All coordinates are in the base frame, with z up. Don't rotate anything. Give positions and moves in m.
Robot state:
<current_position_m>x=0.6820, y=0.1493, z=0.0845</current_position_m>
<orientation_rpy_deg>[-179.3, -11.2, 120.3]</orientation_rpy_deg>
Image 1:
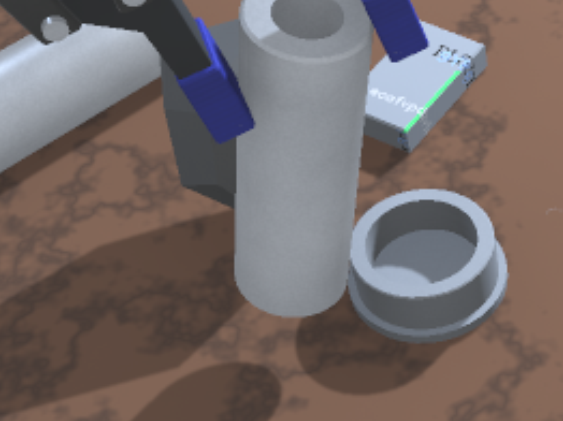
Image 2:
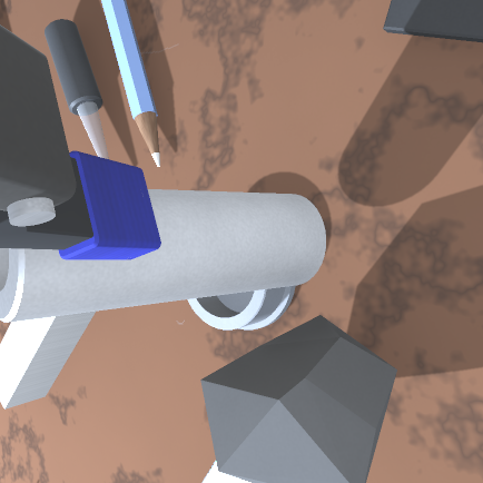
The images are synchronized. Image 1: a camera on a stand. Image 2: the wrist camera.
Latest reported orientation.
[-179.3, -11.2, 120.3]

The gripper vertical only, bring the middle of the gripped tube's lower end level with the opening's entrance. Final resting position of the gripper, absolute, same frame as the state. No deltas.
x=0.6820, y=0.1493, z=0.0789
